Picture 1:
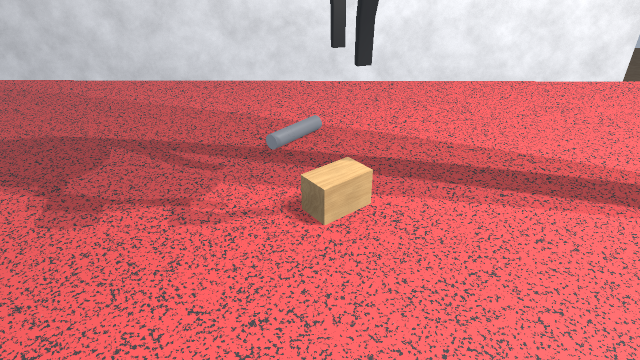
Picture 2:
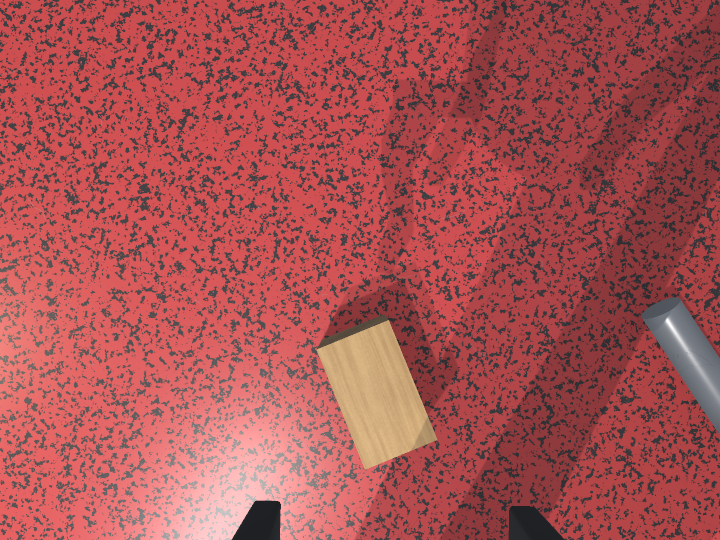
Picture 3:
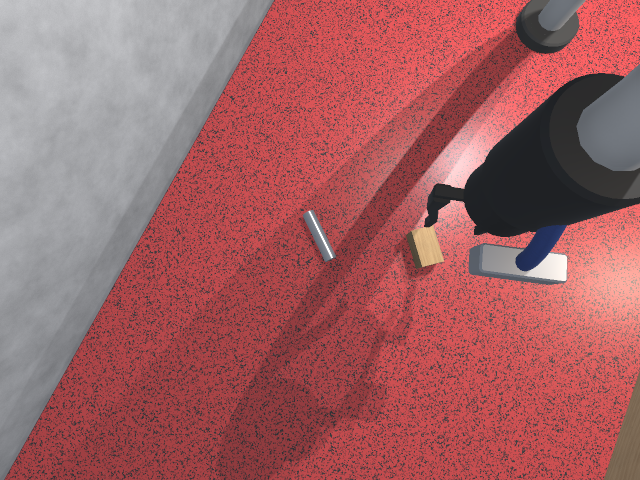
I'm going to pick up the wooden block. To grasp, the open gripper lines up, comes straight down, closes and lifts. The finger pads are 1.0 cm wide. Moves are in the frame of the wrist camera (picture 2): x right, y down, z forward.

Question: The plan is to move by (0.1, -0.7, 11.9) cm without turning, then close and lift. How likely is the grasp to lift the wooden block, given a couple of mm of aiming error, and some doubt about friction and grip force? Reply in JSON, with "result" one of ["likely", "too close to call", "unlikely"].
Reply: {"result": "likely"}

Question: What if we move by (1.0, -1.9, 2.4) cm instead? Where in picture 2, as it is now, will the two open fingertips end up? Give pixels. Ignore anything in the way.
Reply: (331, 407) and (521, 412)

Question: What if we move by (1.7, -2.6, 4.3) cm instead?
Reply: (360, 370) and (526, 373)

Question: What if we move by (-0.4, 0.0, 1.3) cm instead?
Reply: (273, 499) and (478, 503)
